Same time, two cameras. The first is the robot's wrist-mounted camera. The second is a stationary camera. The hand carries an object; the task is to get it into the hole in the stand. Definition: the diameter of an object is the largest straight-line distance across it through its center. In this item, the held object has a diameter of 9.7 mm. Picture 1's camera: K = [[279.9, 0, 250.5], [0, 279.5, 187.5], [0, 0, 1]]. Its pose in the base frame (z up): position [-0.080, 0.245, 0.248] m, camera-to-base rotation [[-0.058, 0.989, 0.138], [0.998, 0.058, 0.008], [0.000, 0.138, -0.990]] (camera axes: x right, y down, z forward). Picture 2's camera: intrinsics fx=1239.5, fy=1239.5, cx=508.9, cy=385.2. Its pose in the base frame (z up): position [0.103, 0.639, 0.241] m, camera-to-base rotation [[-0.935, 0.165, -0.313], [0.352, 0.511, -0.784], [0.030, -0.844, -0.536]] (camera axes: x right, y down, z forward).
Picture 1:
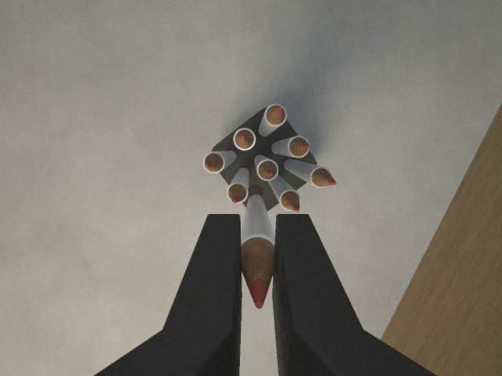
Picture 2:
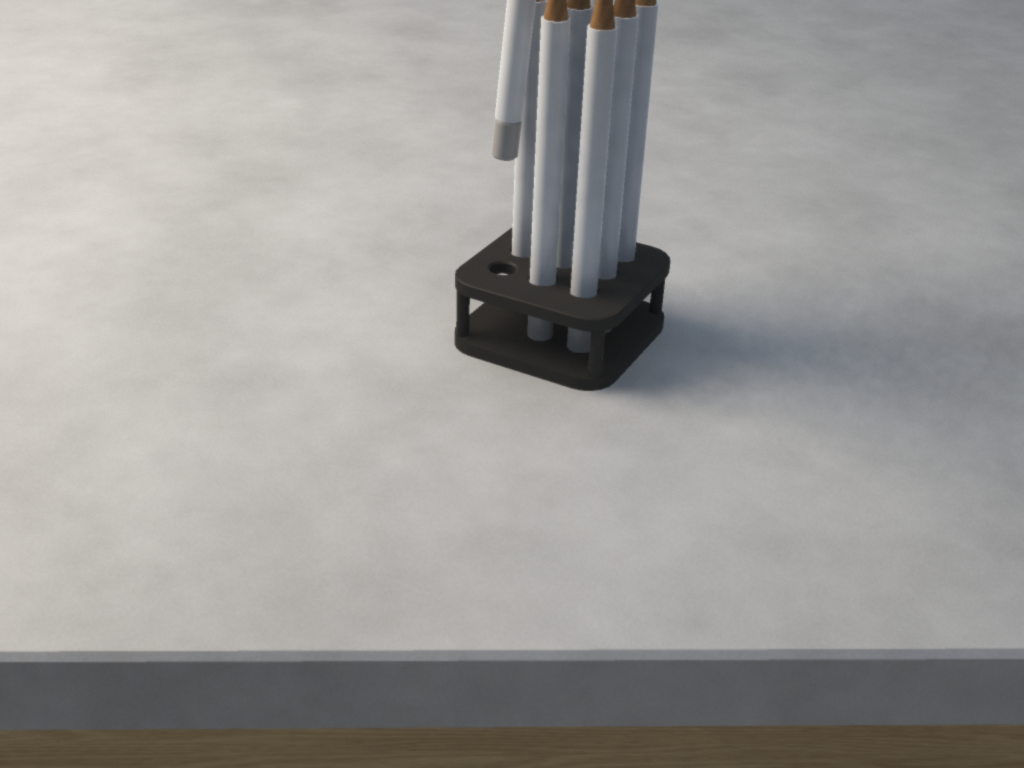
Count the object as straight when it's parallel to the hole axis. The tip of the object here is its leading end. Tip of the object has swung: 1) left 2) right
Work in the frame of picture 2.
1
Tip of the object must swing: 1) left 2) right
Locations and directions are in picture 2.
2
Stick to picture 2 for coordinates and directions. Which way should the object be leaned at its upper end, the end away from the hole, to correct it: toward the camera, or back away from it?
Toward the camera
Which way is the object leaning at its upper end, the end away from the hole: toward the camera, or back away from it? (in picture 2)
Back away from it
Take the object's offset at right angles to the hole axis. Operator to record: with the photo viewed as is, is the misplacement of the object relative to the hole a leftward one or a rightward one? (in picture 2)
Leftward
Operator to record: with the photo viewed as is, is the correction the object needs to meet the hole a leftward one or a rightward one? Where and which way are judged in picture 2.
Rightward
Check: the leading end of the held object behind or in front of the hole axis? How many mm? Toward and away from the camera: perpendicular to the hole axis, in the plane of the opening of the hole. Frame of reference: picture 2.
Behind, 1 mm
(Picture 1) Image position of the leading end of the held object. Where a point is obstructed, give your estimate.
[255, 201]
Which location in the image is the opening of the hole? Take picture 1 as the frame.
[256, 190]
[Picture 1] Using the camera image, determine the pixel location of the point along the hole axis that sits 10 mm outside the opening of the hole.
[256, 192]
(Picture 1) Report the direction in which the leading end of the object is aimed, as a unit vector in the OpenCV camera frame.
[0.01, -0.05, 1.00]
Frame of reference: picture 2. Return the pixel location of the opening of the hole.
[503, 267]
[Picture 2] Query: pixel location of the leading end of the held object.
[504, 157]
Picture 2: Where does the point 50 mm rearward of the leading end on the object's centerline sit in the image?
[519, 15]
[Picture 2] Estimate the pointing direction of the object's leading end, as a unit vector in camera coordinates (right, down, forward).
[-0.11, 0.86, 0.49]
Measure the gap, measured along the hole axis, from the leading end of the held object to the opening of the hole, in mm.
44 mm
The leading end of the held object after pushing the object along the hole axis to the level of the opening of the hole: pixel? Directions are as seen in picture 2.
[500, 266]
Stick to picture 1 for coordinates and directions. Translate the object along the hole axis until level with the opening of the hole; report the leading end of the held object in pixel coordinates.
[254, 191]
